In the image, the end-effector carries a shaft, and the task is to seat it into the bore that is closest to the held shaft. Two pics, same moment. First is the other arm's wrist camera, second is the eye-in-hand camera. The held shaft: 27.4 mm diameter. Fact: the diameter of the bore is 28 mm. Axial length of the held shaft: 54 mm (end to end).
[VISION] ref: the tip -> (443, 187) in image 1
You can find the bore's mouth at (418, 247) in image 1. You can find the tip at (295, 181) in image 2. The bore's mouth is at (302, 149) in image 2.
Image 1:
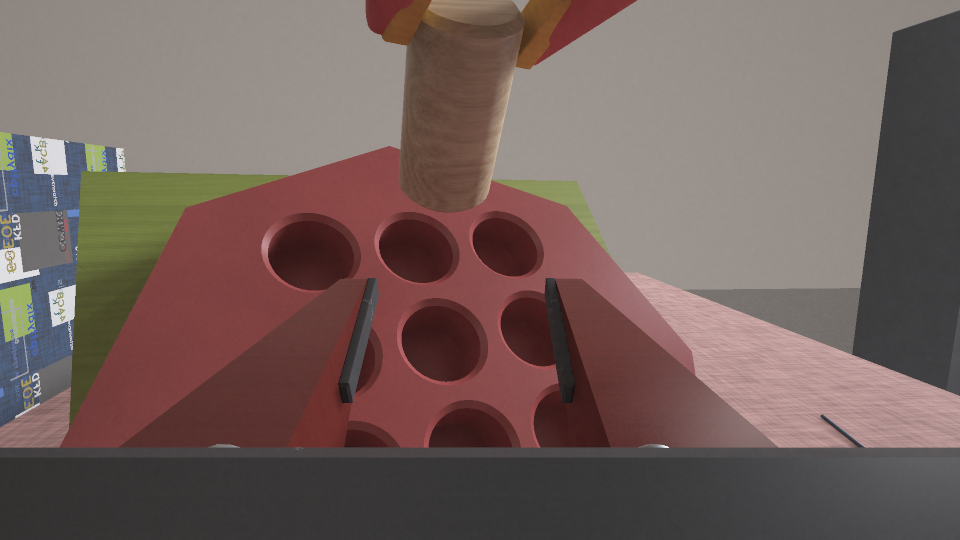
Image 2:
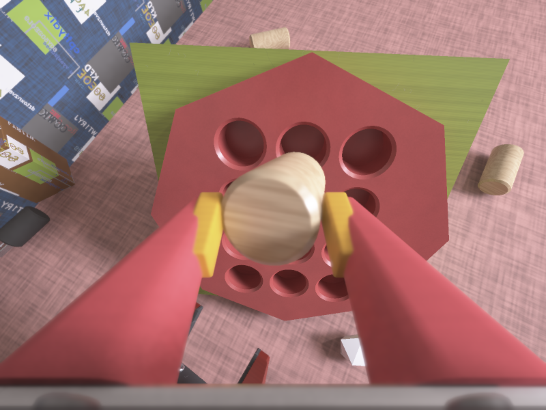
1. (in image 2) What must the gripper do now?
Tilt the shaft's tail end 7.0° right and 13.2° farther from the camera, pivoting on its tip. Move the shaft 3.8 mm right and 3.2 mm closer to the camera. Then slide it straight in.
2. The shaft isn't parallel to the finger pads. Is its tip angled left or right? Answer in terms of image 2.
Right
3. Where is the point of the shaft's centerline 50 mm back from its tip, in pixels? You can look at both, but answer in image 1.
(466, 20)
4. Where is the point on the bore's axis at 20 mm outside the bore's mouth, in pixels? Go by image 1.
(434, 213)
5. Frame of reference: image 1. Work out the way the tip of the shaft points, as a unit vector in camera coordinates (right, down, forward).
[-0.16, 0.67, 0.73]
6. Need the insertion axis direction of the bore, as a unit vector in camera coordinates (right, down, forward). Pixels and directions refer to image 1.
[-0.35, 0.51, 0.78]
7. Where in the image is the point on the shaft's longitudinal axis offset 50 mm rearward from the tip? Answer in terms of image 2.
(269, 217)
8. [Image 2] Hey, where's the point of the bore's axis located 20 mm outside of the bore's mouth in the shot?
(303, 161)
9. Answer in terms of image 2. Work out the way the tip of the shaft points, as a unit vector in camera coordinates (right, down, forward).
[0.22, -0.28, 0.93]
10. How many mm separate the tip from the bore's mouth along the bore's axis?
38.2 mm
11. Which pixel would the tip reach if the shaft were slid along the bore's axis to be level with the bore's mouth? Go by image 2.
(296, 155)
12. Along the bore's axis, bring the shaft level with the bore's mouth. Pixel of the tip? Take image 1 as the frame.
(411, 255)
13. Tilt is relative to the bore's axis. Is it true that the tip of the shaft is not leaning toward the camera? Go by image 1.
No
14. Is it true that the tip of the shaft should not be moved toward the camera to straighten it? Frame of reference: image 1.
Yes
